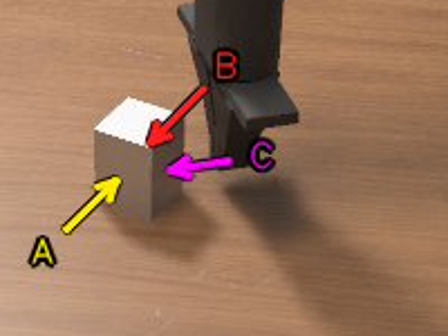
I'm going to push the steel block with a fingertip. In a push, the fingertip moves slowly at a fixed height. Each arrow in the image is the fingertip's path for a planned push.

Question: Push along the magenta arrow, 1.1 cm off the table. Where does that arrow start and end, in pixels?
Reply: From [229, 161] to [170, 170]

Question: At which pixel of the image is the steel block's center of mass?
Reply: [139, 159]

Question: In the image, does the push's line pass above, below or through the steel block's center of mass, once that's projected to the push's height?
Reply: Through it

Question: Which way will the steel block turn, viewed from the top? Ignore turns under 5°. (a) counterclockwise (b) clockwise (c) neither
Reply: c
